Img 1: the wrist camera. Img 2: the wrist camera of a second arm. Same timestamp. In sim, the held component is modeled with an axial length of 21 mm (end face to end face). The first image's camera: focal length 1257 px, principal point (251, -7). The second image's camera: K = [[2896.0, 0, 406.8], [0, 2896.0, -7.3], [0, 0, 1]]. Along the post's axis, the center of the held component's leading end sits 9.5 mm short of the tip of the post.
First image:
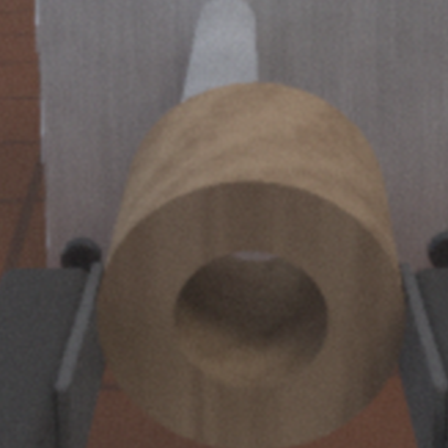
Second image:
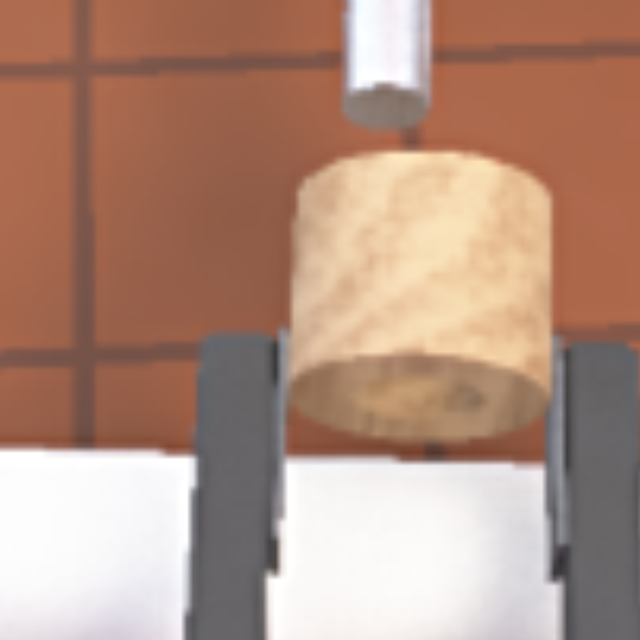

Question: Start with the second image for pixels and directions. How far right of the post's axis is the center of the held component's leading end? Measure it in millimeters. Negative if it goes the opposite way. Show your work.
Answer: Leading end at (424, 201), post at (385, 107)
Gap along the axis ≈ 9.5 mm
Pushed straight on, it lands at (425, 122)
Its miss has a component of 39.6 px right
Scale that way ≈ 9.73 px/mm
Offset = 39.6 / 9.73 = 4.1 mm
Final answer: 4.1
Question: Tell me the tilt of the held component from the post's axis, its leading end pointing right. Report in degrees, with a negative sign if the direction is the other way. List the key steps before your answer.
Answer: Leading end at (424, 201)
20 mm back along its center line: (418, 389)
If it were straight, that would be at (424, 378)
The difference has a component of 5.5 px left
At about 10.23 px/mm, that's 5.5 / 10.23 = 0.5 mm
Its rear end leans asin(0.5 / 20) = 1° that way, so its leading end points right
Final answer: 1
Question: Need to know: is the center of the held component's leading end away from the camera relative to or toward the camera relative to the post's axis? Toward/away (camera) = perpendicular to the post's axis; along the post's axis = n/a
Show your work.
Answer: The second image: leading end at (424, 201), post at (385, 107)
The first image: leading end at (255, 202), post at (215, 146)
Let g be the gap along the axis, d the offset away from the second image's camera, and s the offset to the right in the second image
s ≈ 4.1 mm
In the second image it looks 9.5 mm out along the axis: 0.84 g + 0.54 d = 9.5
In the first image it looks 5.0 mm out along the axis: 0.3 g + 0.94 d - 0.13 s = 5.0
Solving: g = 9.5 mm, d = 2.9 mm
Final answer: Away
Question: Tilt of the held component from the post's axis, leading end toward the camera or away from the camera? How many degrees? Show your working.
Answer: If it were straight, the held component would be seen about 59° from end-on
It's seen about 67° from end-on
Its rear end leans 67 - 59 = 8° away from the camera, so its leading end points toward the camera
Final answer: Toward, 8 deg
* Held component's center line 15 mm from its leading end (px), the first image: (252, 282)
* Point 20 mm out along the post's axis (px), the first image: (209, 214)
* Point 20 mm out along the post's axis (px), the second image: (383, 278)
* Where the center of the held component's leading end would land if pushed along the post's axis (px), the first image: (255, 171)
